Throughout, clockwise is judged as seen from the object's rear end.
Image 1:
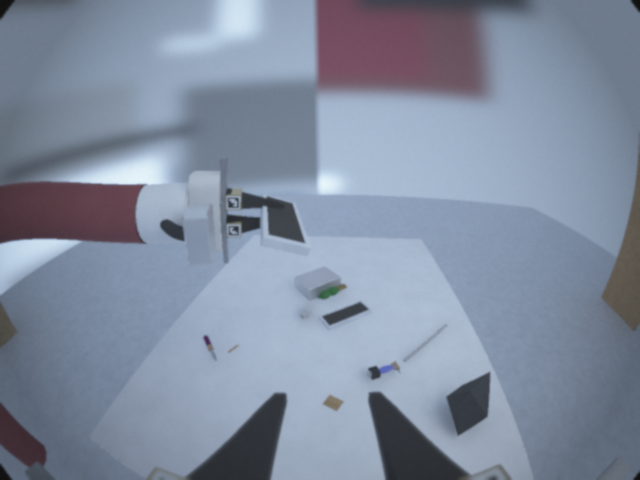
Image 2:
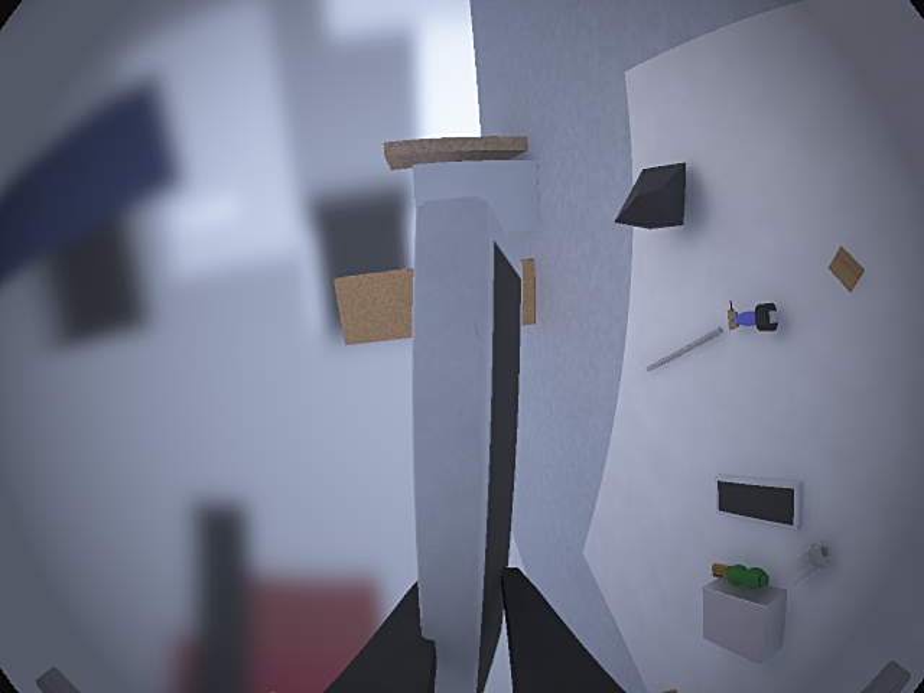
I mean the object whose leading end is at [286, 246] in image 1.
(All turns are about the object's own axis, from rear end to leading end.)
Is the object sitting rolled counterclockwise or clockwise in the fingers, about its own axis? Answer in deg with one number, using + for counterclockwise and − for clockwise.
14
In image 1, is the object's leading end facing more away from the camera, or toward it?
Toward
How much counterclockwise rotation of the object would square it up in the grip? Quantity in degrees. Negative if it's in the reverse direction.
-14
